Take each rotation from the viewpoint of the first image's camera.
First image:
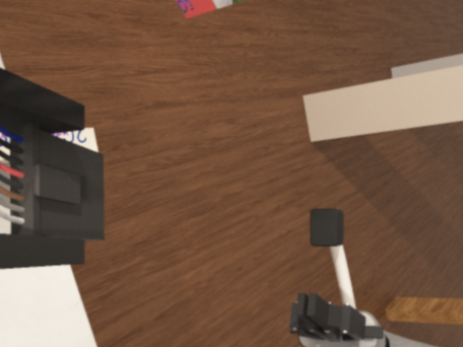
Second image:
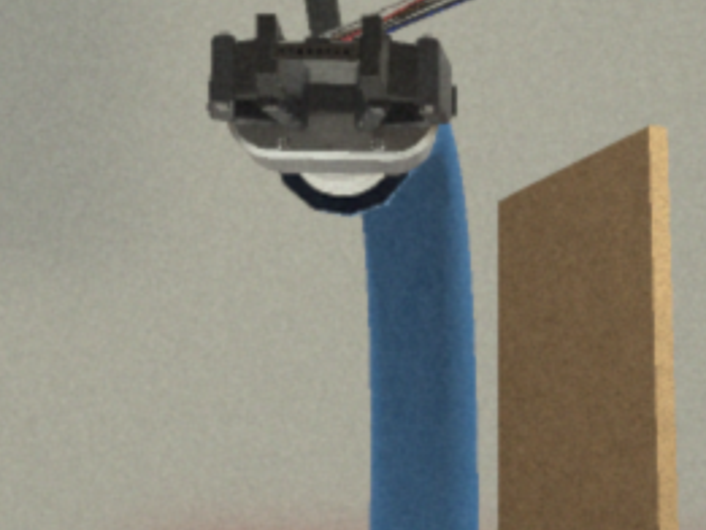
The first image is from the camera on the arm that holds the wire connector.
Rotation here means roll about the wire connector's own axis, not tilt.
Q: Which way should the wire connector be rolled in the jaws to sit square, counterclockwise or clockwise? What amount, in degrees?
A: clockwise, 1°
